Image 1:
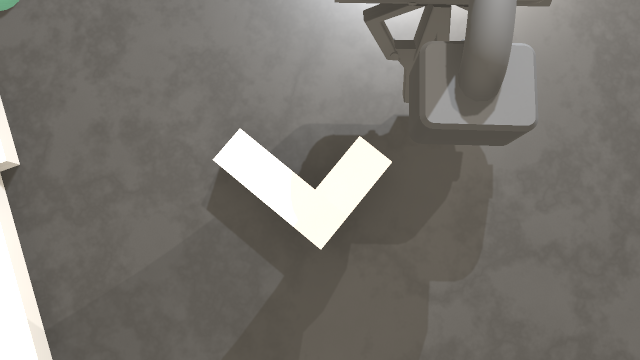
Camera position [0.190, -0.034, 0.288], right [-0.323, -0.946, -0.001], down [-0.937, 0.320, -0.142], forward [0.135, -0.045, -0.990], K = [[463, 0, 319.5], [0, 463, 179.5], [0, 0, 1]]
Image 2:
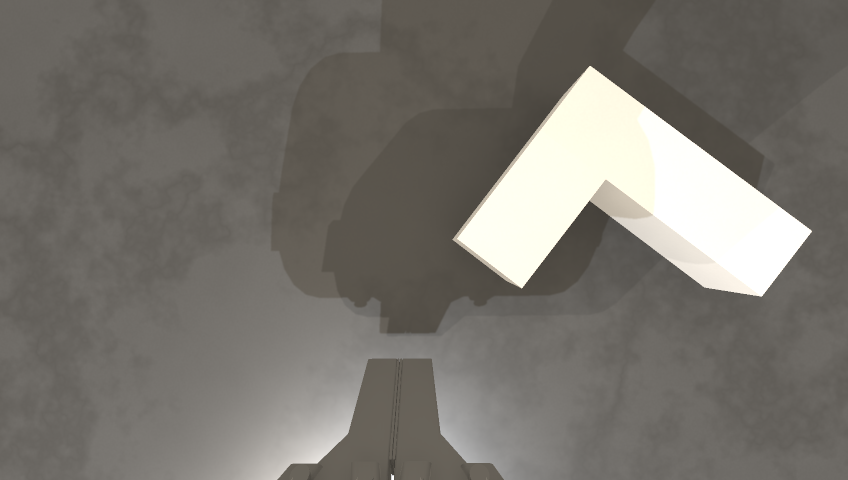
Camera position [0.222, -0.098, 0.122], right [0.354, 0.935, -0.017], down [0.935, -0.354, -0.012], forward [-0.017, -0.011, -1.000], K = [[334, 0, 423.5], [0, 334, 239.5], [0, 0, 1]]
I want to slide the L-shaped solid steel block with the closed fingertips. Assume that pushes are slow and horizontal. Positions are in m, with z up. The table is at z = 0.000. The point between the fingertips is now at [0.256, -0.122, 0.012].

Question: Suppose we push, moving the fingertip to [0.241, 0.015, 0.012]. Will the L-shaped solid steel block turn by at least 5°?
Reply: Yes

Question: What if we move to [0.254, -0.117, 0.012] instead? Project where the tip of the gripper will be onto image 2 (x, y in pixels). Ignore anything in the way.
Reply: [410, 355]
